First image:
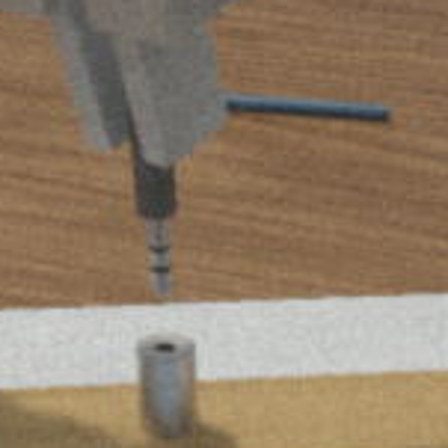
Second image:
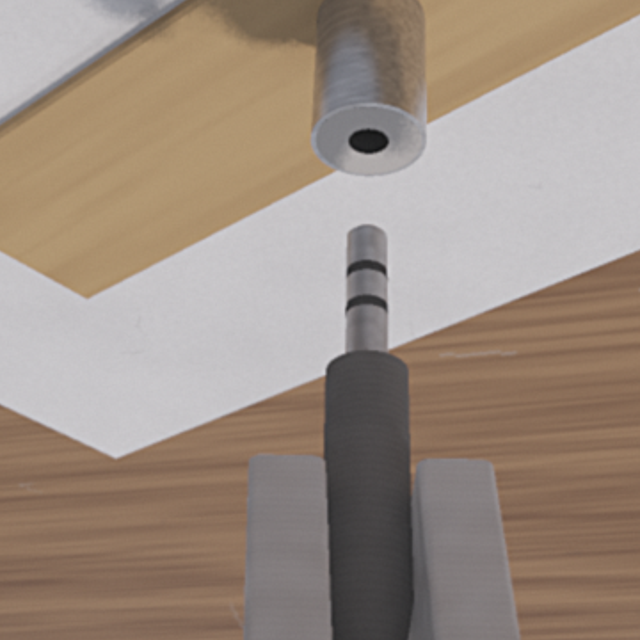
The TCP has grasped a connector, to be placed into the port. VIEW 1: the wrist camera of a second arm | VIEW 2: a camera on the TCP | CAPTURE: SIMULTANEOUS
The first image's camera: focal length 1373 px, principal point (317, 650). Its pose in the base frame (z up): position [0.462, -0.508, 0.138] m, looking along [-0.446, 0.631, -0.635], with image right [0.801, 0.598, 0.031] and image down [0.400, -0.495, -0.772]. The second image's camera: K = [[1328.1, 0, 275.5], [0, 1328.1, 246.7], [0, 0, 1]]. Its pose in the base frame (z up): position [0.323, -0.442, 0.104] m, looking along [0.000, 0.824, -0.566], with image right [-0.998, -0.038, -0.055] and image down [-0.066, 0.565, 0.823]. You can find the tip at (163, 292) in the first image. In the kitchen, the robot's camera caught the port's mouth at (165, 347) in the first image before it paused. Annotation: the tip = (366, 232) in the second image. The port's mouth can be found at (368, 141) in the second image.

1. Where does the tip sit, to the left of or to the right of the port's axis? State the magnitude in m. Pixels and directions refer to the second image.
0.0000 m
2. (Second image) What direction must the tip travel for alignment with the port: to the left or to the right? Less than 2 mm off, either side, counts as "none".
none
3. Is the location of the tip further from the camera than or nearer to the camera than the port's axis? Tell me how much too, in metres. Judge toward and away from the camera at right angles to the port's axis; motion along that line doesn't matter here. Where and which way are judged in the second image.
0.0000 m
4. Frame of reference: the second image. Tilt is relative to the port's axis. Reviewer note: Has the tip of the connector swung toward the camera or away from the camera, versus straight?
The tip has swung 2° away from the camera.
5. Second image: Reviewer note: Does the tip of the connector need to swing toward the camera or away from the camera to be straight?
The tip needs to swing 2° toward the camera.
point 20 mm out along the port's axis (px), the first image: (161, 235)
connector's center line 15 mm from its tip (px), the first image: (156, 205)
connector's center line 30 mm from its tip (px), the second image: (367, 561)
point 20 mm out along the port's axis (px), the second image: (364, 331)
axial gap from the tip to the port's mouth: 0.0101 m
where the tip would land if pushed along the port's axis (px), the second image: (368, 141)
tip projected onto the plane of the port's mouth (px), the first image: (165, 347)
